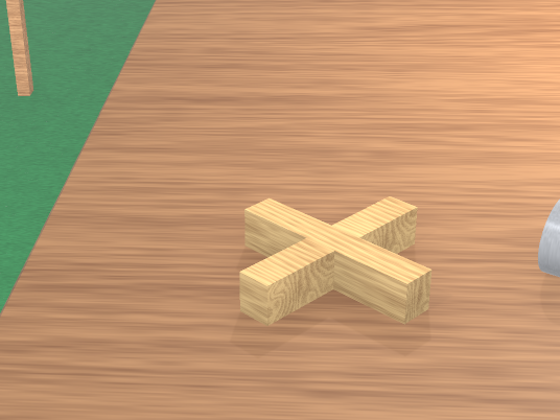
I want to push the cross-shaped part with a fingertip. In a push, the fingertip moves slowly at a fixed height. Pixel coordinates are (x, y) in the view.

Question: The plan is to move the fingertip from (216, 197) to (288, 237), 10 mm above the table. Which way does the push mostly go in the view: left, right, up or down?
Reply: right

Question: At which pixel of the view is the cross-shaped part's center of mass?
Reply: (332, 257)

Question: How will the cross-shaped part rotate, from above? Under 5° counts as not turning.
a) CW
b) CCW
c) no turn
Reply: c
